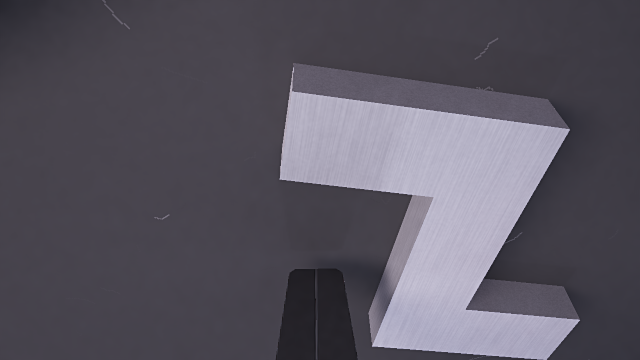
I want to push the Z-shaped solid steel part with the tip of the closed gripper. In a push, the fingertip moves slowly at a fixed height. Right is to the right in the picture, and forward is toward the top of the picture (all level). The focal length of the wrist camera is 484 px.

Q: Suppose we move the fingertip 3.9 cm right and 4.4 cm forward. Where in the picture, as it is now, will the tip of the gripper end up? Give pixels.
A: (508, 129)

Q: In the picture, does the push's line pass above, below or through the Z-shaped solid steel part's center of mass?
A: Above it

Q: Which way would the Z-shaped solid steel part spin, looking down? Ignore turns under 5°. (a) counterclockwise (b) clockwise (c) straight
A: b
